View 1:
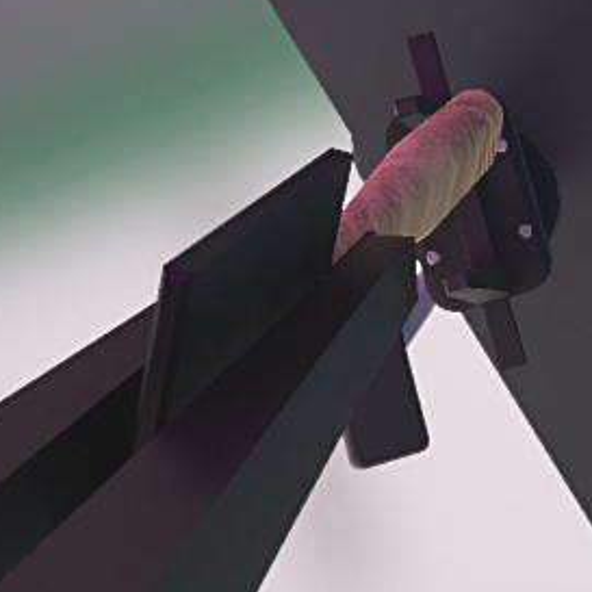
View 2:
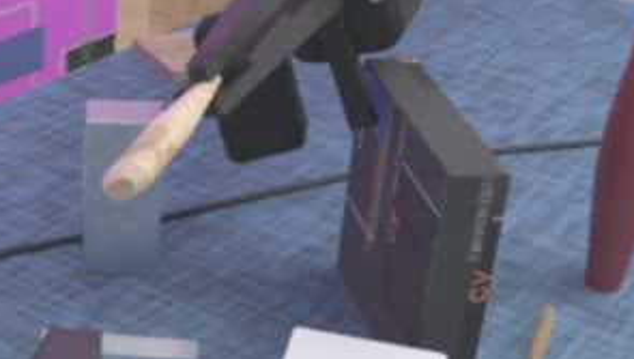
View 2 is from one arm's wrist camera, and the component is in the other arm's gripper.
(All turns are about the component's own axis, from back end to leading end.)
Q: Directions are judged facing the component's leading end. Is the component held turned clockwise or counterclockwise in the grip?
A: Counterclockwise
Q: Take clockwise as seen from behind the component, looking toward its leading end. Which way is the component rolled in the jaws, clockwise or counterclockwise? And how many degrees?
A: Clockwise, 14.5 deg
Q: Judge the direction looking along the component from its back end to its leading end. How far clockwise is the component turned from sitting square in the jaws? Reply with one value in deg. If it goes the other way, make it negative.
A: +14.5
